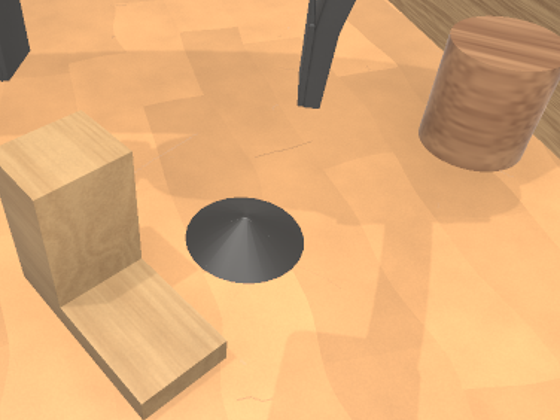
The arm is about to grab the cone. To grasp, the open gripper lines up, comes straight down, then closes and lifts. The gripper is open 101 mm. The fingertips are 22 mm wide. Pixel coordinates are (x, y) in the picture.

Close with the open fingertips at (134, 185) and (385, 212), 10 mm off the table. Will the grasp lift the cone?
No.
